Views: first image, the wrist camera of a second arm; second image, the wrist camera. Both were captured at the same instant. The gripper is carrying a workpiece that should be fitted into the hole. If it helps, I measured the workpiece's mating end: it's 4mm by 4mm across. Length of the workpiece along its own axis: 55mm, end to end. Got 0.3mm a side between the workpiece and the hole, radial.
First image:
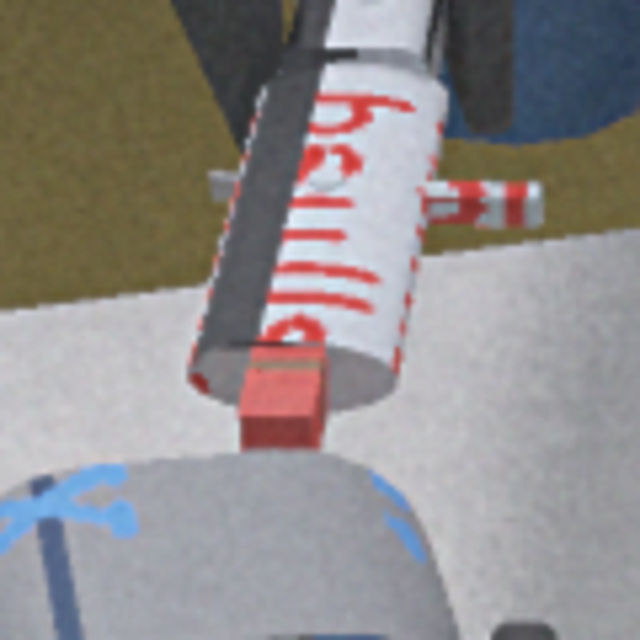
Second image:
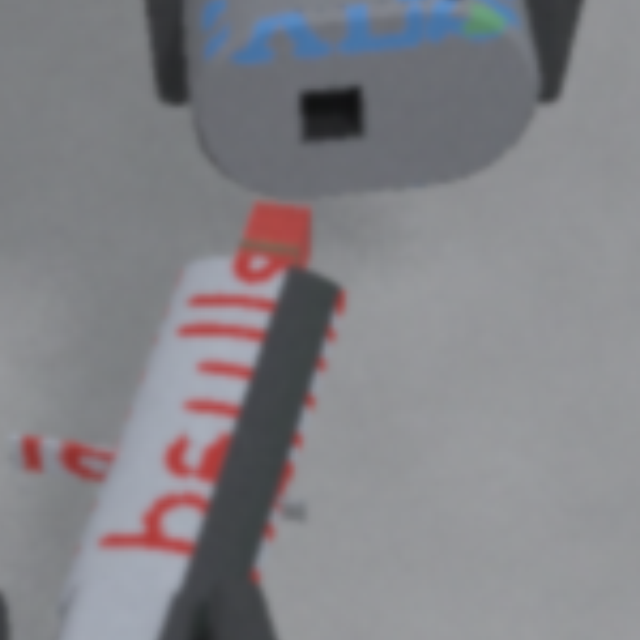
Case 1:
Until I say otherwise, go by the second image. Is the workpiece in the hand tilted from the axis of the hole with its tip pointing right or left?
Right
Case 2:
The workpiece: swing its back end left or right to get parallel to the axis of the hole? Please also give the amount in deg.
Right, 16°
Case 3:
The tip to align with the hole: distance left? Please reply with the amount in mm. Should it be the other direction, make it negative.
-4.4
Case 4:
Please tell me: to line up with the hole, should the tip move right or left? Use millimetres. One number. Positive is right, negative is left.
4.4
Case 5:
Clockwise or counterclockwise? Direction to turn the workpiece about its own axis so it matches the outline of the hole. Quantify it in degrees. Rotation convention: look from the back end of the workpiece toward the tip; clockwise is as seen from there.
Counterclockwise, 3°
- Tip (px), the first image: x=276, y=445
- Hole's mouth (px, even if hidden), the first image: x=229, y=589
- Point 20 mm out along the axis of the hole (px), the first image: x=177, y=381
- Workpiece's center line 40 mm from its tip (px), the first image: x=357, y=87
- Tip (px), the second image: x=284, y=226
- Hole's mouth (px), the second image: x=332, y=114
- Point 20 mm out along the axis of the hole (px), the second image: x=355, y=294
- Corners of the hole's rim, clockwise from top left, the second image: x=299, y=92, x=361, y=85, x=364, y=136, x=302, y=143
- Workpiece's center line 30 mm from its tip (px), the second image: x=182, y=524
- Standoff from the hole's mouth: 12.3 mm
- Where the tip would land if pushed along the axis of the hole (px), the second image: x=272, y=117
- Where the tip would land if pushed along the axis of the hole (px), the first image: x=314, y=577
